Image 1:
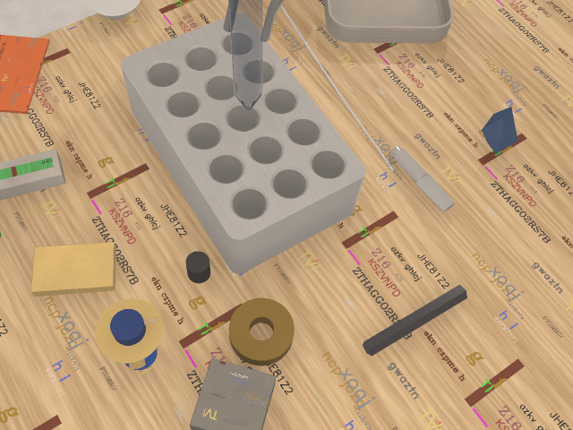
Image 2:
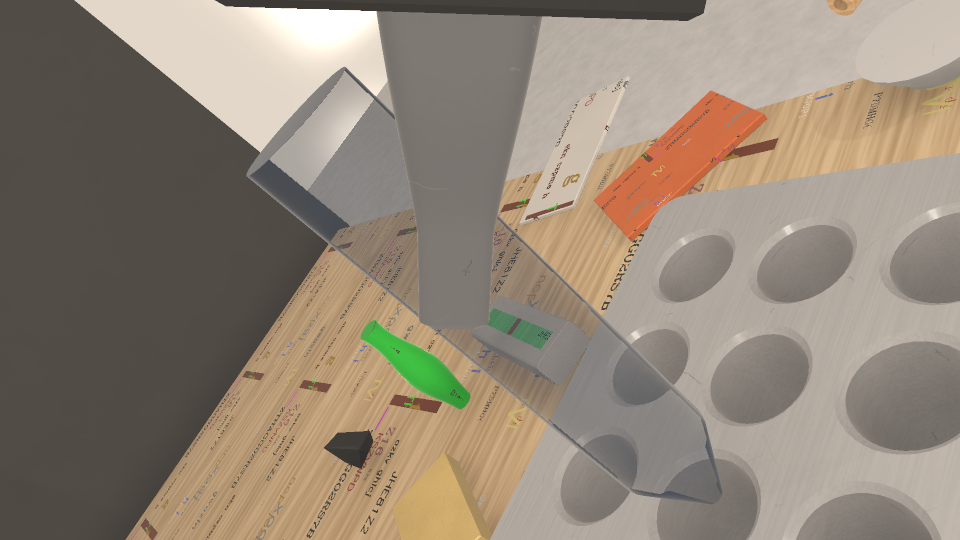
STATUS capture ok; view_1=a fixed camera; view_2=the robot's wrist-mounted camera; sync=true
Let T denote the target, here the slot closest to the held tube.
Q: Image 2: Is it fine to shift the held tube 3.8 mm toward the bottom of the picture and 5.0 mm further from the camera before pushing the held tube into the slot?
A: Yes. It's already straight, so go ahead.
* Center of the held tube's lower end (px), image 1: [248, 107]
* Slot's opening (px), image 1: [243, 116]
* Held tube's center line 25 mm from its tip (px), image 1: [248, 86]
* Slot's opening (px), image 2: [700, 506]
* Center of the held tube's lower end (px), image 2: [711, 492]
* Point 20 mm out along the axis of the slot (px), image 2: [649, 464]
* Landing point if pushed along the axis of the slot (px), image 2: [725, 505]
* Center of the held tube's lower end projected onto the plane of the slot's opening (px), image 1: [248, 112]
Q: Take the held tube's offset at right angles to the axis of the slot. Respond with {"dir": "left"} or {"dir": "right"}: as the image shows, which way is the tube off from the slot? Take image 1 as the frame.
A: {"dir": "right"}
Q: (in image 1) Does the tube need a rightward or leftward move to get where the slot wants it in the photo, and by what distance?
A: Leftward, 4.2 mm
